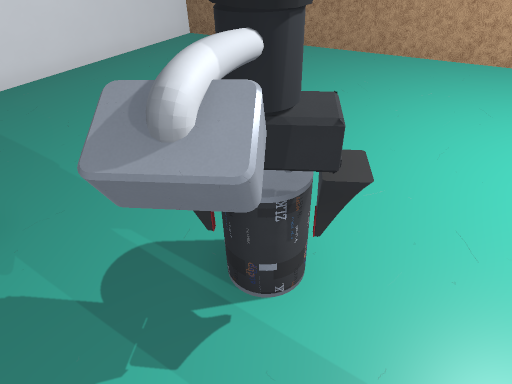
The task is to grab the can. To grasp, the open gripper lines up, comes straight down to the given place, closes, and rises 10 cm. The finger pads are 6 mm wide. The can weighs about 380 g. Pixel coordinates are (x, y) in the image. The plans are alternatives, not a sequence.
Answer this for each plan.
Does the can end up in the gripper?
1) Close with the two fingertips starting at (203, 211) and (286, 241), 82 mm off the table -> No.
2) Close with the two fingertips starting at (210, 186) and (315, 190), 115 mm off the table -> No.
